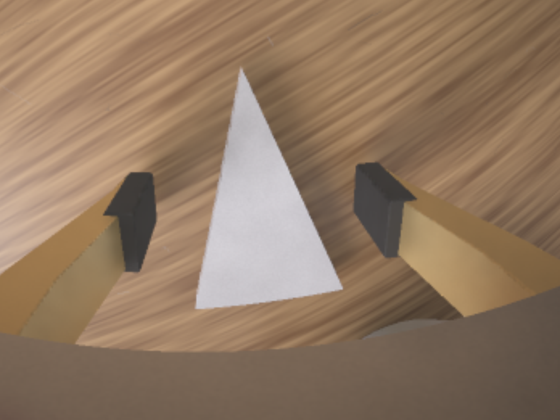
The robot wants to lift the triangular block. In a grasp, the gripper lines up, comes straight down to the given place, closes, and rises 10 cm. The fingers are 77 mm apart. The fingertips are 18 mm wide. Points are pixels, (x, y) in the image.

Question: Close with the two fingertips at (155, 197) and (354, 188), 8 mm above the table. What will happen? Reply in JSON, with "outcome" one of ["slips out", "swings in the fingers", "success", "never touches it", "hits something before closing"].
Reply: {"outcome": "success"}
